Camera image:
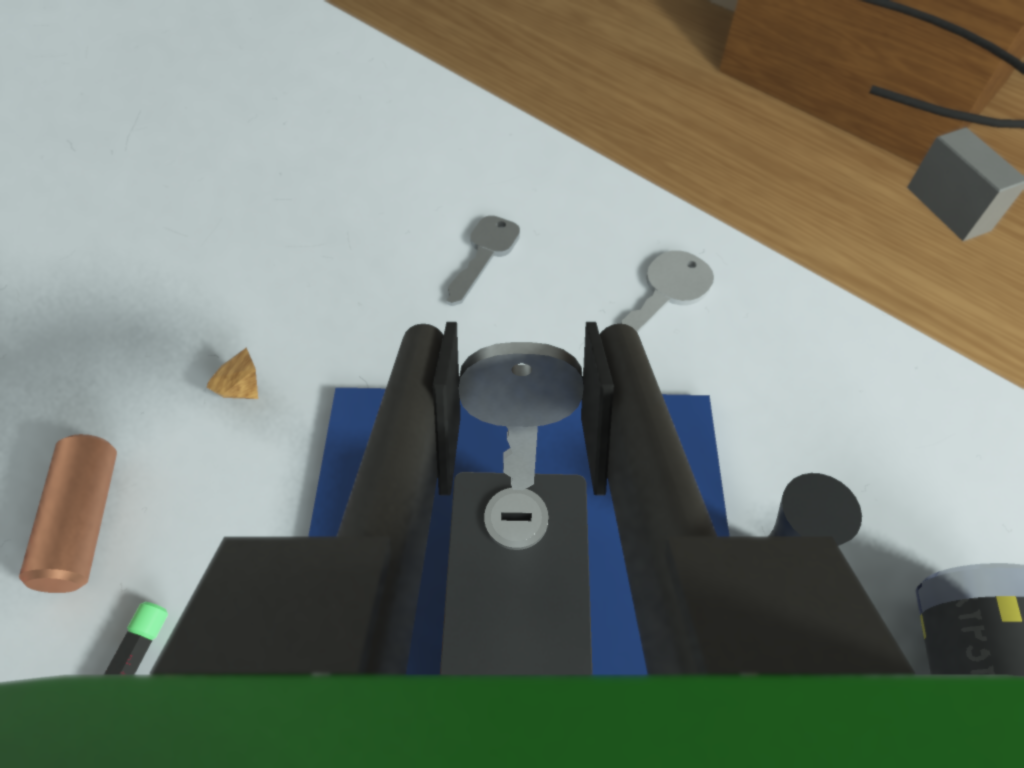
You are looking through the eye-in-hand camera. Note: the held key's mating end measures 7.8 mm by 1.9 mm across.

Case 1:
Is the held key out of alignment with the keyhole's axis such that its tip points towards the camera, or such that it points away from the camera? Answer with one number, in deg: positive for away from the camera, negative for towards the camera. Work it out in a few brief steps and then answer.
If it were straight, the held key would be seen about 25° from end-on
It's seen about 29° from end-on
Its top leans 29 - 25 = 4° away from the camera, so its tip points towards the camera
=> -4
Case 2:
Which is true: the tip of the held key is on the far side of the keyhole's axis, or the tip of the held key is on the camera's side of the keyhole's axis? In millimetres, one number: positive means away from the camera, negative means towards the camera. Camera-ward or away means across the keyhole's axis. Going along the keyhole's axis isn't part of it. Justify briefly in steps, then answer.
Tip at [517, 486], keyhole at [516, 516]
Gap along the axis ≈ 17.6 mm
Pushed straight in, it lands at [517, 514]
Its miss has a component of 2.6 px away from the camera
Scale that way ≈ 3.47 px/mm
Offset = 2.6 / 3.47 = 0.7 mm
=> 0.7
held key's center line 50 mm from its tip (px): [521, 363]
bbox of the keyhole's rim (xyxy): [500, 512, 531, 521]
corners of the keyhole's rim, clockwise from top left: [501, 512], [531, 512], [531, 521], [500, 520]
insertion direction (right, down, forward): [0.00, 0.54, 0.84]
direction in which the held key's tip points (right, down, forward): [-0.01, 0.60, 0.80]
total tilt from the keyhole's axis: 4°
